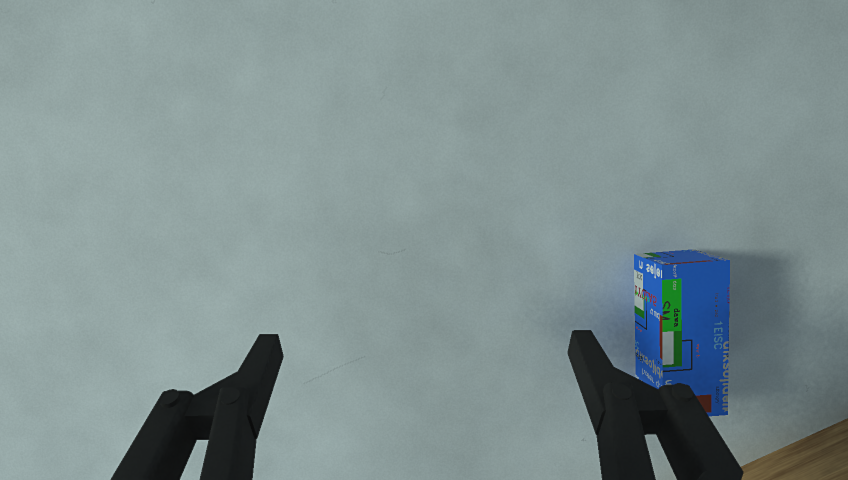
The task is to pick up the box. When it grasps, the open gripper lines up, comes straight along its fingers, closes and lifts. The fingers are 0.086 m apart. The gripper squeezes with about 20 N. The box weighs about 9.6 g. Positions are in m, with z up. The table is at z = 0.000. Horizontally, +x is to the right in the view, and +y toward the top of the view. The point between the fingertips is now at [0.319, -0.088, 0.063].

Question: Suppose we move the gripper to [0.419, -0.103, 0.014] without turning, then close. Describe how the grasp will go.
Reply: It's held firmly, and lifts cleanly.

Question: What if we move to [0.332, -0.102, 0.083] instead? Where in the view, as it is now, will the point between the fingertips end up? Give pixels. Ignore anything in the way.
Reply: [474, 422]

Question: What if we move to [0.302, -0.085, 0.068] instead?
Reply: [365, 339]

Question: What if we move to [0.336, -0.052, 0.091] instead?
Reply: [501, 236]

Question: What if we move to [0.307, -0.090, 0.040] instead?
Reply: [391, 325]

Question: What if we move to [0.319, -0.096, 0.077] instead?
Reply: [425, 391]

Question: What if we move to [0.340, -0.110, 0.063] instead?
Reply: [495, 411]
